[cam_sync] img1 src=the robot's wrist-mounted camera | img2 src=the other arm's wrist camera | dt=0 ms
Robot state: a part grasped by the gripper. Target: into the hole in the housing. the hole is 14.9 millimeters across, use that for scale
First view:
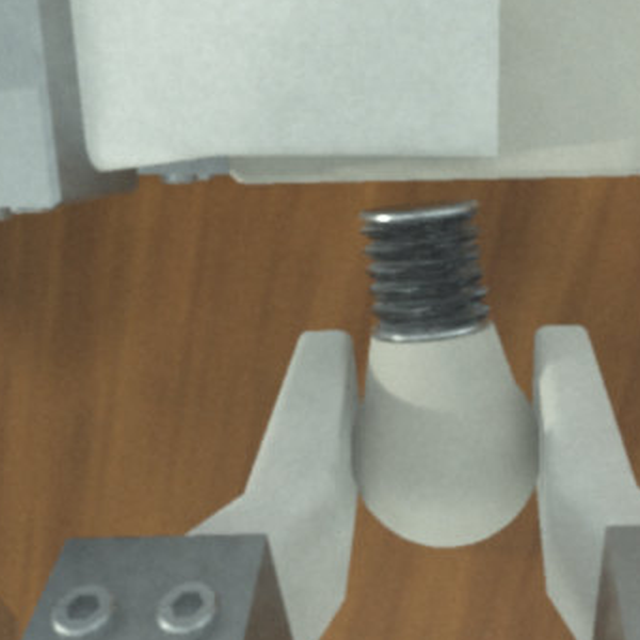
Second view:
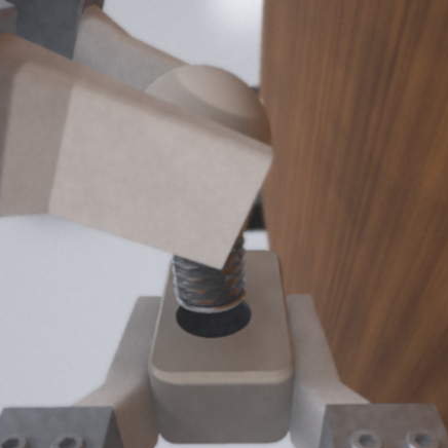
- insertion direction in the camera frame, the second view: [0.01, 0.80, 0.60]
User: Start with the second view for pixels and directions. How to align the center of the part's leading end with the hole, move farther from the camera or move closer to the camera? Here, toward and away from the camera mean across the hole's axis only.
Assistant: closer
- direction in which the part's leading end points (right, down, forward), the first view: [-0.10, -0.96, -0.25]
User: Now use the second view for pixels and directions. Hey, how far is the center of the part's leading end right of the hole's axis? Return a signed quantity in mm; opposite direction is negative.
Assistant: -0.4
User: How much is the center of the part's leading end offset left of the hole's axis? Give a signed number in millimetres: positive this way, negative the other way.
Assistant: 0.4
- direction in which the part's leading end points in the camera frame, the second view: [0.02, 0.84, 0.54]
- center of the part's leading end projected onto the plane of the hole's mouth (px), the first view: (417, 175)
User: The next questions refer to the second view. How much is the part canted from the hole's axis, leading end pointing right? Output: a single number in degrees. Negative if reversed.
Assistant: 0
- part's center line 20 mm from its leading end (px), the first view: (437, 378)
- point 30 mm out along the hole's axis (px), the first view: (414, 432)
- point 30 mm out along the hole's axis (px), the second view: (206, 163)
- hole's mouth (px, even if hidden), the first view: (404, 175)
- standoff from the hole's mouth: 3.3 mm
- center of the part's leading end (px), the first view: (418, 205)
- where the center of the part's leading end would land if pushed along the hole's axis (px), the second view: (211, 309)
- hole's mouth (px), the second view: (213, 313)
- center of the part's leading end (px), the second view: (210, 295)
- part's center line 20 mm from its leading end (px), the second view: (204, 195)
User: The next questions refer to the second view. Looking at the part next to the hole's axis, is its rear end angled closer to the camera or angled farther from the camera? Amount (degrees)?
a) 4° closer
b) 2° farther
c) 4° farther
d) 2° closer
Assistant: c
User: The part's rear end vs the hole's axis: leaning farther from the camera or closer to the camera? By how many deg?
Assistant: 4° farther
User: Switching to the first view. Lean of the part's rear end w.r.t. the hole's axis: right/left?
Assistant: right
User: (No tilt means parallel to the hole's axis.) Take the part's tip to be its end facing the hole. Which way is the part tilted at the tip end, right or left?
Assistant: Left
